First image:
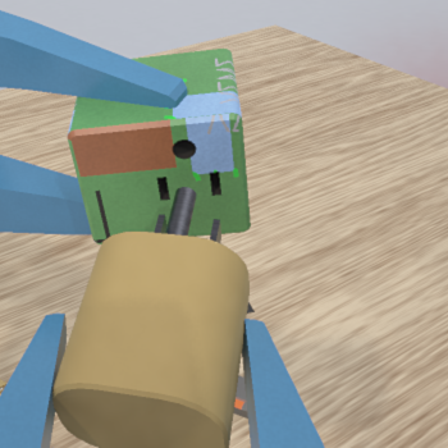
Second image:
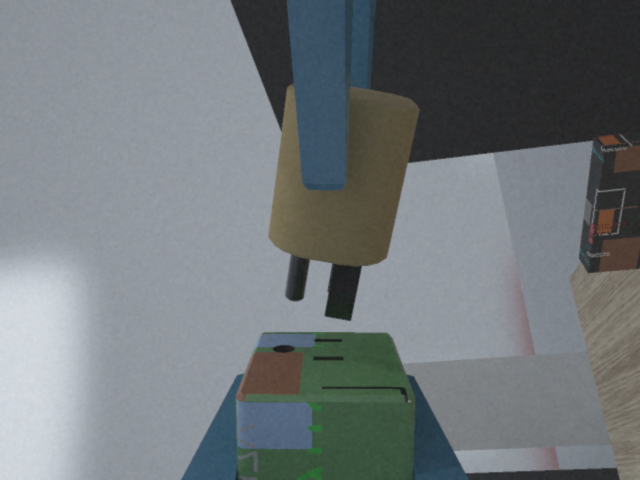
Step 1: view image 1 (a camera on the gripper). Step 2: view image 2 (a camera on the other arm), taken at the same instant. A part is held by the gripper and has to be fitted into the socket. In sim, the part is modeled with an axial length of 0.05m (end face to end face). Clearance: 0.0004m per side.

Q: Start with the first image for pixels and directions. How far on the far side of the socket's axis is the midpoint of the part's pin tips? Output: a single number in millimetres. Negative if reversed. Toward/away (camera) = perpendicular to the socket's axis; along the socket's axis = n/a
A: 3

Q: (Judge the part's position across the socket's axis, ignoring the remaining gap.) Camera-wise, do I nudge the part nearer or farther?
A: nearer
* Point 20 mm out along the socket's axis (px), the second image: x=307, y=269

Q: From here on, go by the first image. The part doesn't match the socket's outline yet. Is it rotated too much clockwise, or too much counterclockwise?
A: It's rotated too much clockwise.

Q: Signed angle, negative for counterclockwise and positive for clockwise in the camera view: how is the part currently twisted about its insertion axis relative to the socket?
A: 2°

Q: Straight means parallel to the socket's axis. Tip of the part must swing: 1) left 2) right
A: 1

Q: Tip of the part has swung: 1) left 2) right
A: 2
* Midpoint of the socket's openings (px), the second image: x=307, y=348
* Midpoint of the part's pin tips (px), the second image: x=317, y=301
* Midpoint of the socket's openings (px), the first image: x=187, y=169
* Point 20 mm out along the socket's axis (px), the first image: x=188, y=225
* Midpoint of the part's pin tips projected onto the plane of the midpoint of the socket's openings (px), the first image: x=187, y=177
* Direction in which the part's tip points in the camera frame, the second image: [-0.15, 0.92, 0.35]
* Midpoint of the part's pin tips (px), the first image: x=188, y=210
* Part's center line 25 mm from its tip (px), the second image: x=334, y=205

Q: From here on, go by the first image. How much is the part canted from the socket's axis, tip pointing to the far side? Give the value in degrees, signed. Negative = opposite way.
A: -10

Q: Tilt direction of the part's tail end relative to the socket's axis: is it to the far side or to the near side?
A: Far side
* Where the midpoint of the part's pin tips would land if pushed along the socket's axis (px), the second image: x=317, y=349
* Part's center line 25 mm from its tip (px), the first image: x=166, y=305
